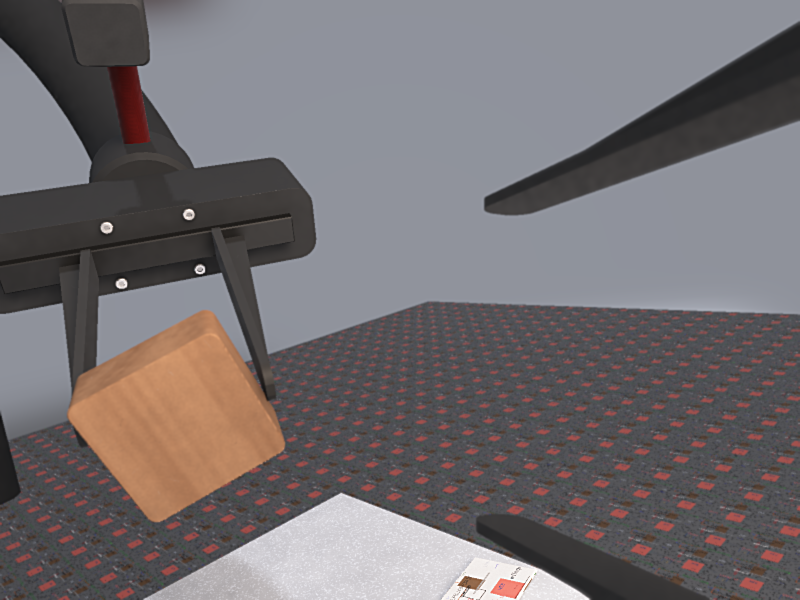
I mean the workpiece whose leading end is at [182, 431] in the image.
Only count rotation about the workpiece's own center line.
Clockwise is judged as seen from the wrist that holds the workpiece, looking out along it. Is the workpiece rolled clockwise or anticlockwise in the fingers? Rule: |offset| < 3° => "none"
Clockwise
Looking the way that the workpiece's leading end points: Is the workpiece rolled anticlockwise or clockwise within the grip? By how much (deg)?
19° clockwise
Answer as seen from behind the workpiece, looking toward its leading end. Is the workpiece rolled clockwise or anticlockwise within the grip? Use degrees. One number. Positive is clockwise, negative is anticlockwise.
19
